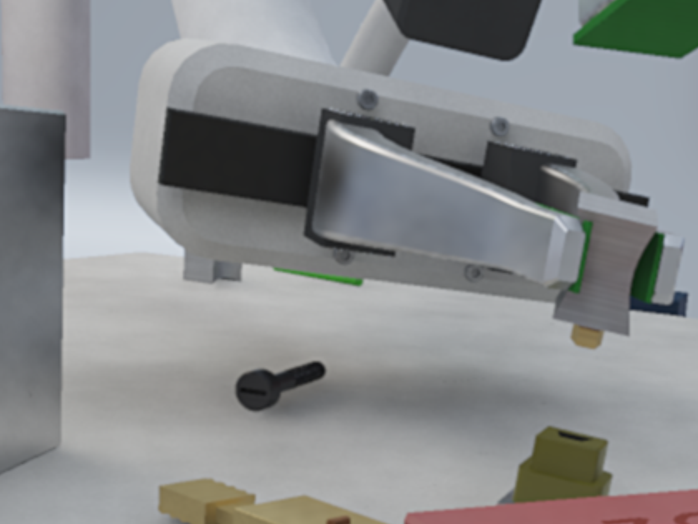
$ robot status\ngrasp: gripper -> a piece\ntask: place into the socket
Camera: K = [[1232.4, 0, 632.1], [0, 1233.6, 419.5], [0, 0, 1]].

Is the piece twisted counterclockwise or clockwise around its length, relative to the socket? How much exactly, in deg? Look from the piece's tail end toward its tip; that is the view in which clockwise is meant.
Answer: Counterclockwise, 13 degrees
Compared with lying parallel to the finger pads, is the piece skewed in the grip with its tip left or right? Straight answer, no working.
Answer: Right
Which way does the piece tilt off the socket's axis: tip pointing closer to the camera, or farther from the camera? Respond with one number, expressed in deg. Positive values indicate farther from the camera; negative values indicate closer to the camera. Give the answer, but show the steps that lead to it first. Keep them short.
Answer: If it were straight, the piece would be seen about 81° from end-on
It's seen about 72° from end-on
Its tail end leans 81 - 72 = 9° closer to the camera, so its tip points farther from the camera
Answer: 9
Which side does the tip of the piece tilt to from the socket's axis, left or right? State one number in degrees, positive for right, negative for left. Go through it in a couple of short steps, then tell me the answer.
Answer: Tip at (585, 345)
20 mm back along its center line: (610, 241)
If it were straight, that would be at (606, 237)
The difference has a component of 4.9 px right
At about 5.59 px/mm, that's 4.9 / 5.59 = 0.9 mm
Its tail end leans asin(0.9 / 20) = 3° that way, so its tip points left
Answer: -3
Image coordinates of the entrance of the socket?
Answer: (573, 436)
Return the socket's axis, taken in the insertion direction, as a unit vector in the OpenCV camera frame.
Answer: [-0.20, 0.96, 0.21]
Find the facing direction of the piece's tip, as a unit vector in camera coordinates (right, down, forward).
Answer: [-0.24, 0.90, 0.36]
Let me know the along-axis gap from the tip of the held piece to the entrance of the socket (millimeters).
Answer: 17.2 mm
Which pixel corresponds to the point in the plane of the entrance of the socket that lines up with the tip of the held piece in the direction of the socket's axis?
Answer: (567, 434)
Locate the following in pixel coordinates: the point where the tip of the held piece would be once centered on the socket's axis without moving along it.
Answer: (590, 347)
